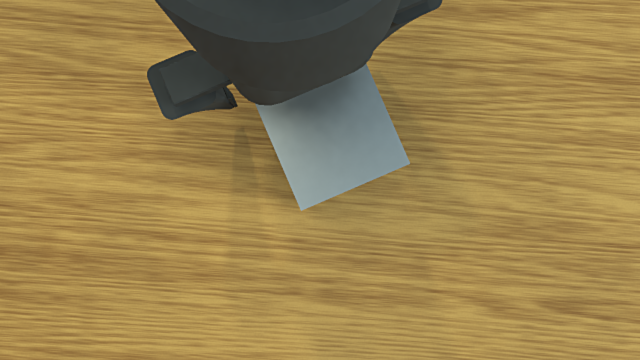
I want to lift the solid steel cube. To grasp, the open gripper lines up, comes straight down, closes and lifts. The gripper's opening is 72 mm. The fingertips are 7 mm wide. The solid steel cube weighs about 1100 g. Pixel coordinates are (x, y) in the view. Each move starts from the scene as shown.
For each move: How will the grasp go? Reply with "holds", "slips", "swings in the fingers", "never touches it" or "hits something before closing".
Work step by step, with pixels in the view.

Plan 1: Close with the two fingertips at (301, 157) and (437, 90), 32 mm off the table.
Way in: a finger hits the solid steel cube at (300, 161).
Answer: hits something before closing

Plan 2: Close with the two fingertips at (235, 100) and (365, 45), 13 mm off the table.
Way in: clear.
Between the pads: nothing. They close 9 mm to the side of it.
Answer: never touches it

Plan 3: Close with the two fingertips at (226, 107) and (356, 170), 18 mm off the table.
Way in: a finger hits the solid steel cube at (366, 161).
Answer: hits something before closing
